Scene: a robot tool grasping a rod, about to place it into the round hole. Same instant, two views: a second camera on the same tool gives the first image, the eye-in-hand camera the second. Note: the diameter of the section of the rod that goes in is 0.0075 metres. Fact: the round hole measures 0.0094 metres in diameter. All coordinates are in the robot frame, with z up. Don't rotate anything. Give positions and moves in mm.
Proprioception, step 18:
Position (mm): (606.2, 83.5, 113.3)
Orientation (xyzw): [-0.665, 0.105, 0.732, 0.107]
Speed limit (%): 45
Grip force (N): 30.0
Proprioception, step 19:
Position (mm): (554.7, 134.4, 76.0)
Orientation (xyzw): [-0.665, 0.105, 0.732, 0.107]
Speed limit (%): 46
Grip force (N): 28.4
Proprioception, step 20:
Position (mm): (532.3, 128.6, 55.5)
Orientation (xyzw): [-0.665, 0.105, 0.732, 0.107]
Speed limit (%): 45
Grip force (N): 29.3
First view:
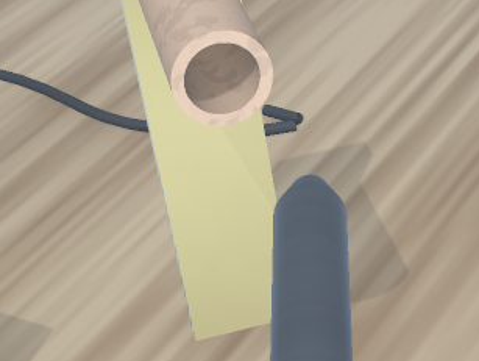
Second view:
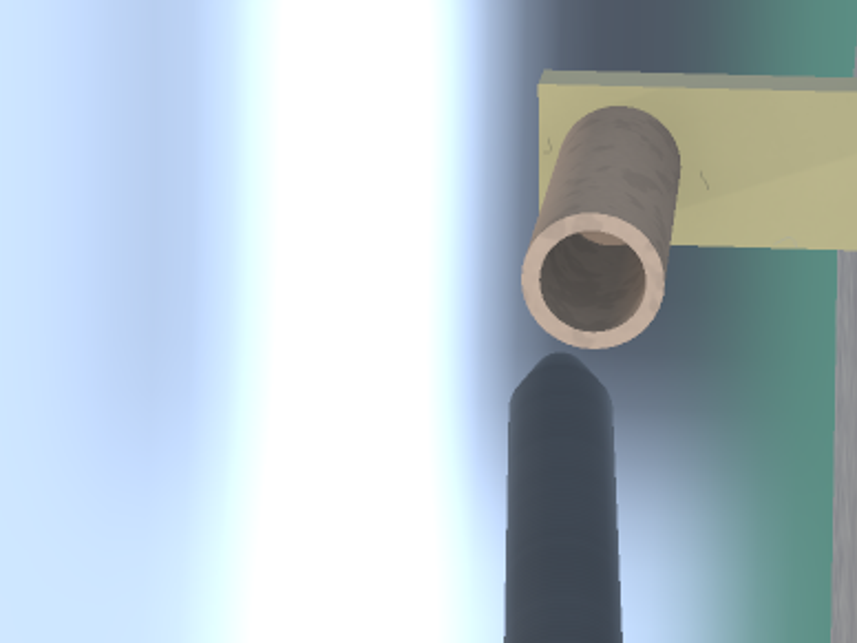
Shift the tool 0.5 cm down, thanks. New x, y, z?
(532.3, 128.6, 50.5)
